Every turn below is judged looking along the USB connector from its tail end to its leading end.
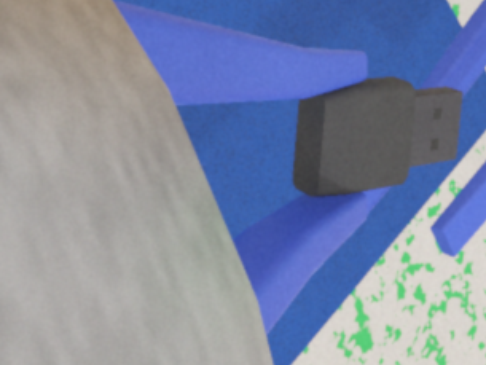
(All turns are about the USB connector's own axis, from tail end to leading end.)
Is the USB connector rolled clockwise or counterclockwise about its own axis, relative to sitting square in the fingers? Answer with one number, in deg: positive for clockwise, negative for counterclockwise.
8
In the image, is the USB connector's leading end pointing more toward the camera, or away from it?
away
